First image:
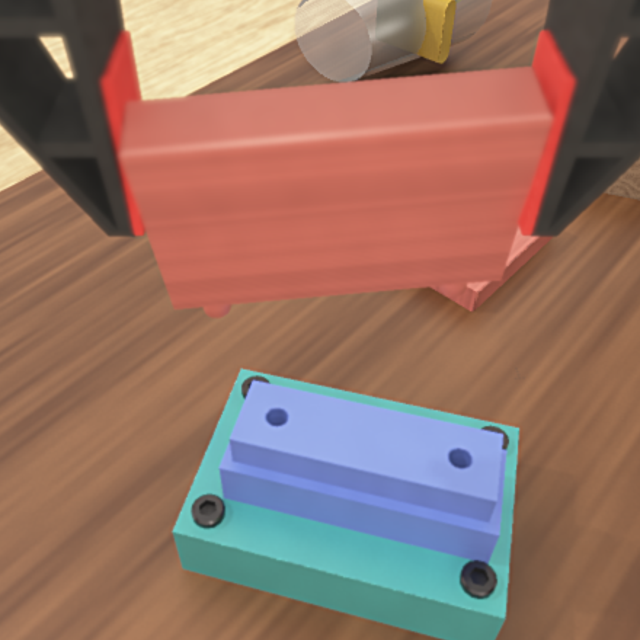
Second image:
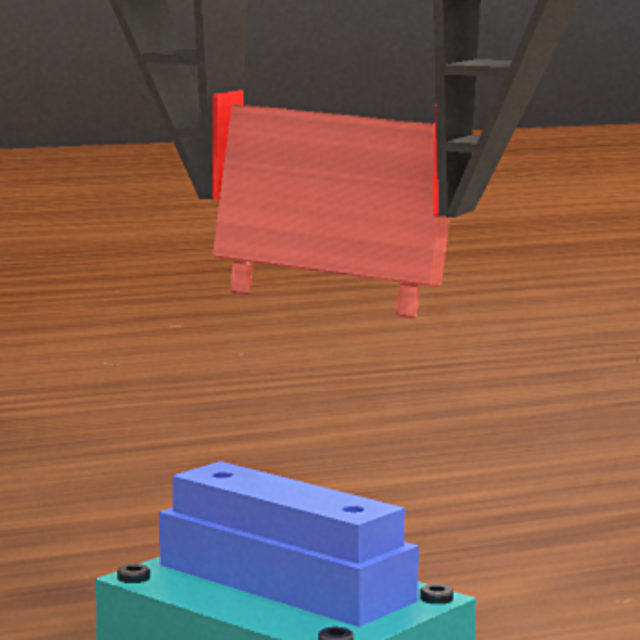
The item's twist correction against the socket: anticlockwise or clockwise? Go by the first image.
The twist correction is clockwise.

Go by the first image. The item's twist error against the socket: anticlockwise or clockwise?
The twist error is anticlockwise.

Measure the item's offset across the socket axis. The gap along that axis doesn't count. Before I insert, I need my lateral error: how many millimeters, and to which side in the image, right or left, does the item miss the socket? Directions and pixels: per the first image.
6.8 mm, left

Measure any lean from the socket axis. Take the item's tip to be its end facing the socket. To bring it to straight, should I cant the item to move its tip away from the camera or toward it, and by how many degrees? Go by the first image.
Tip toward the camera, 12°

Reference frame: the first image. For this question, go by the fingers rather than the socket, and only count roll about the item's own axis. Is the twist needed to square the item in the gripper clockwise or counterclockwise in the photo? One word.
clockwise

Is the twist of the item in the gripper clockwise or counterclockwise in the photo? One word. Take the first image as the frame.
counterclockwise

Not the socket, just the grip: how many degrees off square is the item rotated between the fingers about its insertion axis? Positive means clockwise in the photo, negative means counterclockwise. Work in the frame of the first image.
-5°

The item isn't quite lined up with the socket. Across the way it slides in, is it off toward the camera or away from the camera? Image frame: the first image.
toward
